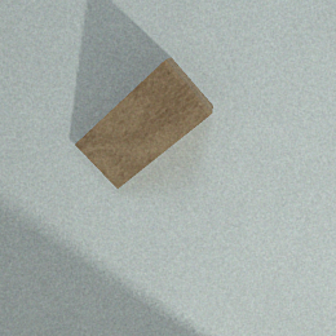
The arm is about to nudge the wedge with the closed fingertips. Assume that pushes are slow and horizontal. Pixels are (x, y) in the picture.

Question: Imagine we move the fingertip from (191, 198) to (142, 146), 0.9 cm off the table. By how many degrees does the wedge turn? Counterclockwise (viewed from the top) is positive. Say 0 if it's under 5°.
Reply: -20
